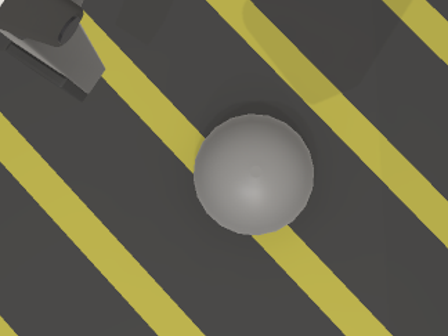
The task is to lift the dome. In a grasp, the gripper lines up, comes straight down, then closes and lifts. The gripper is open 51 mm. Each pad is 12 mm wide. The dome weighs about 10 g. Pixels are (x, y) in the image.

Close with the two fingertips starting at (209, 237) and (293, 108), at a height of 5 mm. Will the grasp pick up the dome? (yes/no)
yes
